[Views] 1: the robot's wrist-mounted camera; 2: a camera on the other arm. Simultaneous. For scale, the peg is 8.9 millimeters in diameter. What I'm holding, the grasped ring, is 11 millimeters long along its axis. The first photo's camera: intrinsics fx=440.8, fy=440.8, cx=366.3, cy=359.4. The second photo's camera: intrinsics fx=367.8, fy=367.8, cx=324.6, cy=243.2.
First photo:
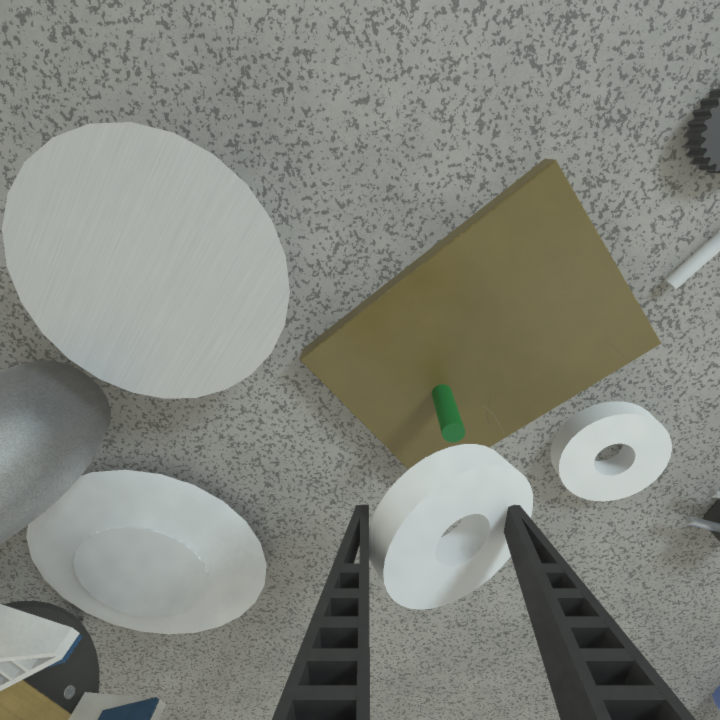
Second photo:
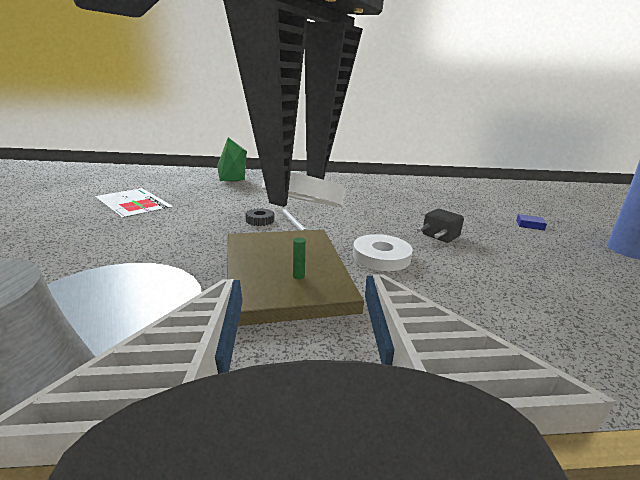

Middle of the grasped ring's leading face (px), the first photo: x=442, y=515
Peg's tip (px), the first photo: x=453, y=433
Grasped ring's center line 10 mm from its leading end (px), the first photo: x=461, y=538
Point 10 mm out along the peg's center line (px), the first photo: x=458, y=449
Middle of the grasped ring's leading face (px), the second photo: x=302, y=197
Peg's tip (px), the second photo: x=299, y=239
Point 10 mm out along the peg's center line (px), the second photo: x=299, y=226
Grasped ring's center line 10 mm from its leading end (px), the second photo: x=305, y=182
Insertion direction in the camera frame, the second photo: [-0.05, 0.90, 0.43]
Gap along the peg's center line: 3.46 cm
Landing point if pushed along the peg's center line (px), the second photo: x=300, y=246
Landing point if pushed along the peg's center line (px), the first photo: x=428, y=446
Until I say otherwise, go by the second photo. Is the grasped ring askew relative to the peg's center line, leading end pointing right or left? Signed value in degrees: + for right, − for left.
-11
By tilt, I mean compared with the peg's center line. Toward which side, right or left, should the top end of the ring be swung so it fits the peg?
left
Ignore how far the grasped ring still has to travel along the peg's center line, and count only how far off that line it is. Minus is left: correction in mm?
-1.0 mm
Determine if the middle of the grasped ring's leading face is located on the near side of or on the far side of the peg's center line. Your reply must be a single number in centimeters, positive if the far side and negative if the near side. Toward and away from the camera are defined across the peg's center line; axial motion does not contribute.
-1.09
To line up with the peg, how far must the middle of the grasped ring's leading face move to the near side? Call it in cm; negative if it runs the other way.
-1.09
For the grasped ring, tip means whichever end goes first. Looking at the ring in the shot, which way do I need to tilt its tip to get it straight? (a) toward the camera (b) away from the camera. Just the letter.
b
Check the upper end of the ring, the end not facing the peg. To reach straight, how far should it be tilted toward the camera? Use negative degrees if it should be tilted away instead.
22°
